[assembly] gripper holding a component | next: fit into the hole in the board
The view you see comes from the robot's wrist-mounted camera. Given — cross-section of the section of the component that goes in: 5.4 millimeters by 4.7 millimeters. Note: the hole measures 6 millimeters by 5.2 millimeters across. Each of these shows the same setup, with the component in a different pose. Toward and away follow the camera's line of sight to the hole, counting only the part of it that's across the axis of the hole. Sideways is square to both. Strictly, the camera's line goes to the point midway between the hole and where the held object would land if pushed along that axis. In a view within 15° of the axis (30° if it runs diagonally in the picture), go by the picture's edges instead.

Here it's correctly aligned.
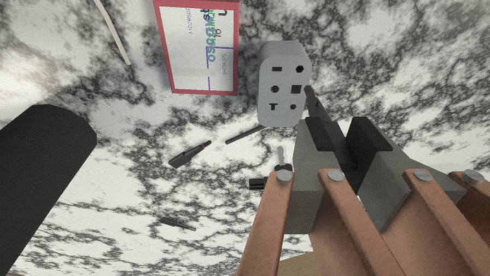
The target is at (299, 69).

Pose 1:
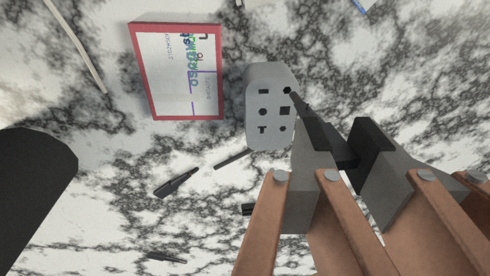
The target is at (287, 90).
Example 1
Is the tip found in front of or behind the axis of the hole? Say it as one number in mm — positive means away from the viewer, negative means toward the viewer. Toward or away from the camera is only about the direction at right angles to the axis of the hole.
-2.5
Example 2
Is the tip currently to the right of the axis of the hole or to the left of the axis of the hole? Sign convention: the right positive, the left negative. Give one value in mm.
1.9

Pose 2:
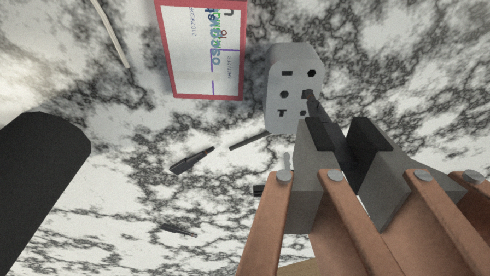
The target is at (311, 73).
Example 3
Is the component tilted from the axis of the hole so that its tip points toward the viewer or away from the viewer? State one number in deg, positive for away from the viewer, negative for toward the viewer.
3.1
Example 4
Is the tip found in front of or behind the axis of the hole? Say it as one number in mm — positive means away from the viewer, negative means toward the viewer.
2.5
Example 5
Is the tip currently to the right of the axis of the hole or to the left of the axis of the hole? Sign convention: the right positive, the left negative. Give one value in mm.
-6.5

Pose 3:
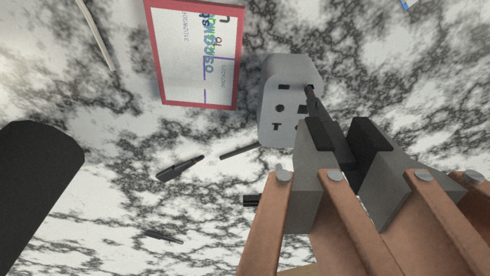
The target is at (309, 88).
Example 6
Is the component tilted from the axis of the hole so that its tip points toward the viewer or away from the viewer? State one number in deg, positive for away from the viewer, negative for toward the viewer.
0.5
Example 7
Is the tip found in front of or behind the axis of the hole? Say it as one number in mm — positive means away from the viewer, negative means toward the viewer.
-1.0
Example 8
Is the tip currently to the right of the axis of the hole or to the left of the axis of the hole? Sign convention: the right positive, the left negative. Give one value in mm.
-1.1

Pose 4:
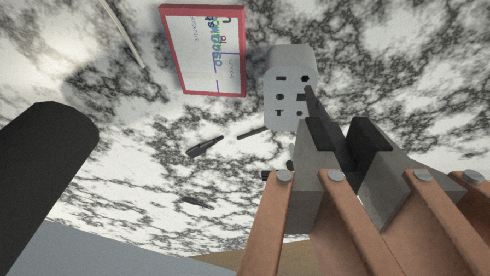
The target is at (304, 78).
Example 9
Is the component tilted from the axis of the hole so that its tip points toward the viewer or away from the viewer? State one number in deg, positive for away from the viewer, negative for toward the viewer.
4.9
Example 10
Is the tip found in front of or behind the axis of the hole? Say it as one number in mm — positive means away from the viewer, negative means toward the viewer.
-4.2
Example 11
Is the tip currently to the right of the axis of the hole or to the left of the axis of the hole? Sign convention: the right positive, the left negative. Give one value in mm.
0.9

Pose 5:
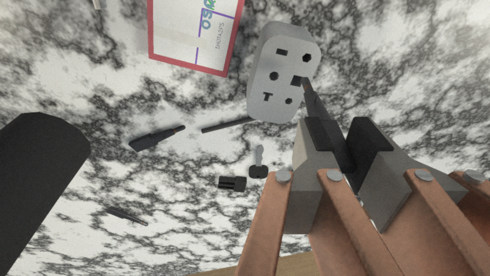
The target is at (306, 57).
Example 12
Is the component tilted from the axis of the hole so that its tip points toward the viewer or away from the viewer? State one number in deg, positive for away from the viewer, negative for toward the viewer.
-7.8
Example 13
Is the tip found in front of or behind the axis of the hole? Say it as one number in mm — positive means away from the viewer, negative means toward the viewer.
5.8
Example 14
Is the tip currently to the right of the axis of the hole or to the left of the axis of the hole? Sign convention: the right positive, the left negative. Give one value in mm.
-6.3

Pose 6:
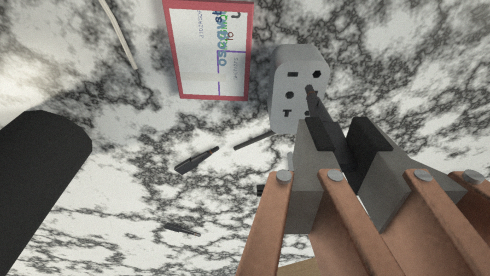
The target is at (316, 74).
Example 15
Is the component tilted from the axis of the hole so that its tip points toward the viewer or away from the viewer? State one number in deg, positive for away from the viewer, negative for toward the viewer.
-0.2
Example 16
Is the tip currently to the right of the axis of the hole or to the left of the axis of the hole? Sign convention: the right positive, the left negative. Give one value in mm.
-7.9
